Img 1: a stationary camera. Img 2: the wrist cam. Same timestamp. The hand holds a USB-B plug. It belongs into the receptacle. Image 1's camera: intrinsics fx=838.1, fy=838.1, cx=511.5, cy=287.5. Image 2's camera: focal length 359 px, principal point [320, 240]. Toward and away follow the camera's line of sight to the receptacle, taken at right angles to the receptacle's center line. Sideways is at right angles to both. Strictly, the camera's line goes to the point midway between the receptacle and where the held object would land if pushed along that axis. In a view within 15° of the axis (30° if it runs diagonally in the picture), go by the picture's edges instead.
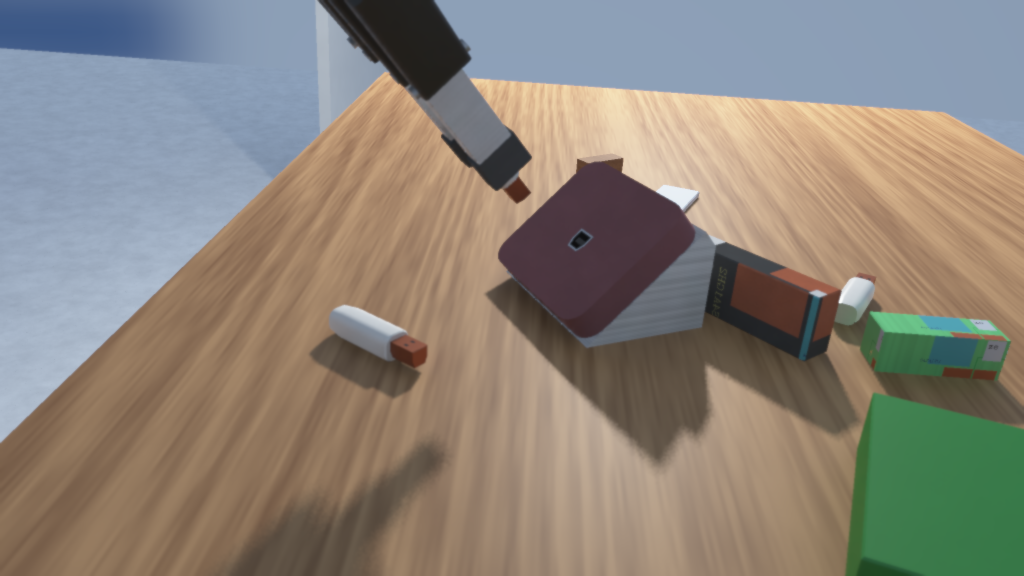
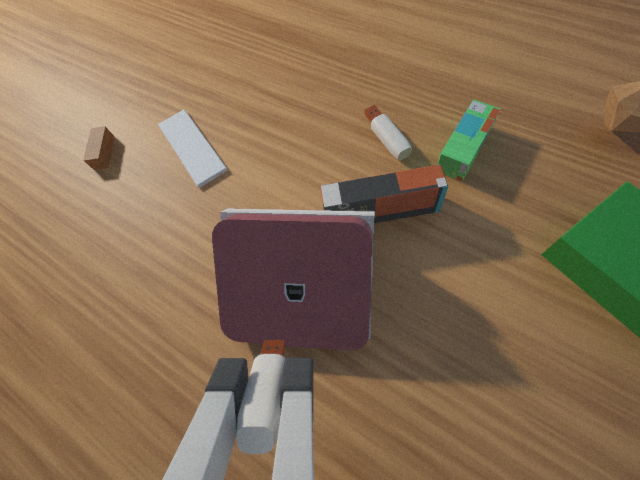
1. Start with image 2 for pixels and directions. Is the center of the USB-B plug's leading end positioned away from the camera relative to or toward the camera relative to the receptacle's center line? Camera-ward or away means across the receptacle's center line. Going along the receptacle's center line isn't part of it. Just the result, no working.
away
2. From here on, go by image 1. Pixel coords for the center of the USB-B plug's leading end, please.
[520, 195]
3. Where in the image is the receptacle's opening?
[579, 240]
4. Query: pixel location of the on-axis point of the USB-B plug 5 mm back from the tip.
[514, 187]
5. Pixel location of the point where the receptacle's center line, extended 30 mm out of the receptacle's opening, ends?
[542, 193]
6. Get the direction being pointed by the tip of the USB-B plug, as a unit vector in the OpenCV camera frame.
[0.49, 0.53, 0.70]
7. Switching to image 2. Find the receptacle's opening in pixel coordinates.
[294, 292]
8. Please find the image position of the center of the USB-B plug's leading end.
[274, 347]
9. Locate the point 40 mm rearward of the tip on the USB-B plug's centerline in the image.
[258, 426]
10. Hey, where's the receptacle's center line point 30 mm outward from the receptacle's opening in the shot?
[279, 323]
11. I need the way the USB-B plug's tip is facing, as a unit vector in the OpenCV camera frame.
[0.00, -0.28, 0.96]
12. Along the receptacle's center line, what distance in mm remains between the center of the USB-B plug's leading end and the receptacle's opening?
36.6 mm
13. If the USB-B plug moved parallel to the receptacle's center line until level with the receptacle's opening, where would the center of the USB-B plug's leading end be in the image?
[294, 306]
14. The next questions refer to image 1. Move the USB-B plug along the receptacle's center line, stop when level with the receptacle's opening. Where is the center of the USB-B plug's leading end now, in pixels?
[567, 252]
